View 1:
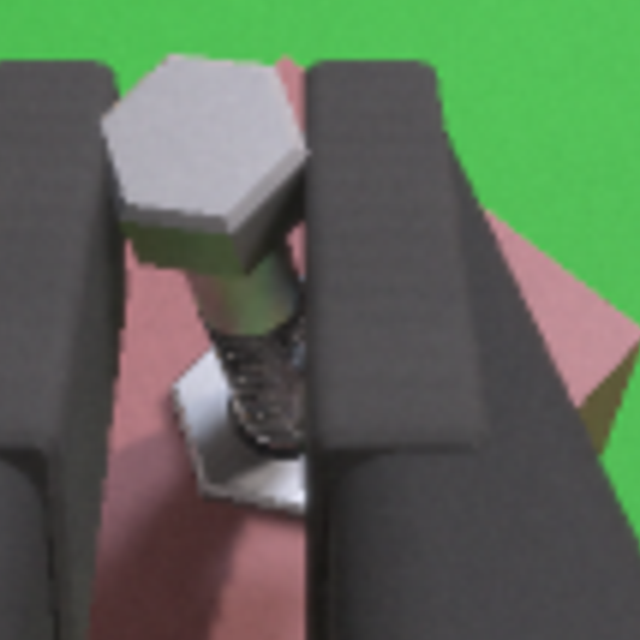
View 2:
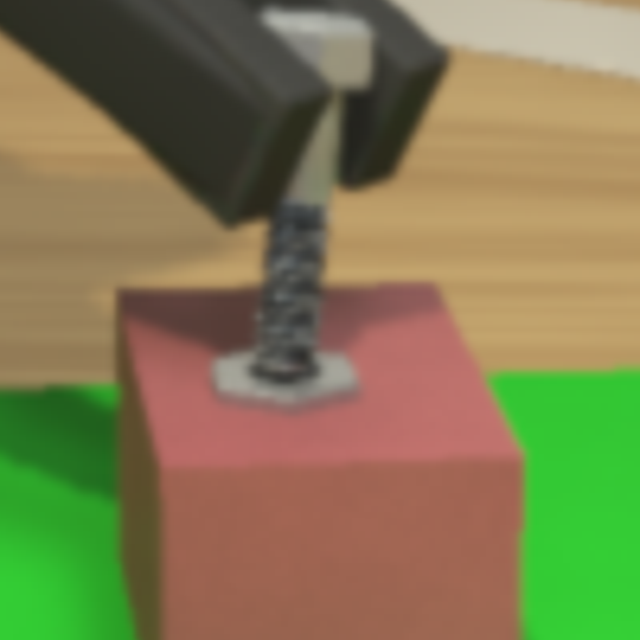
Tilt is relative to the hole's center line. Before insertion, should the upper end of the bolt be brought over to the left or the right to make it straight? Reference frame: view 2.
left
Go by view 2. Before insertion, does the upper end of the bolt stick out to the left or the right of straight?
right
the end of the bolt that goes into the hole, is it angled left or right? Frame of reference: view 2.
left
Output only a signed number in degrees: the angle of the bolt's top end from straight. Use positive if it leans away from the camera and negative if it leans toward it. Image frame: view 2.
6
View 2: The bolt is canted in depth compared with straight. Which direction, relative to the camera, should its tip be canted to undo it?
Away from the camera
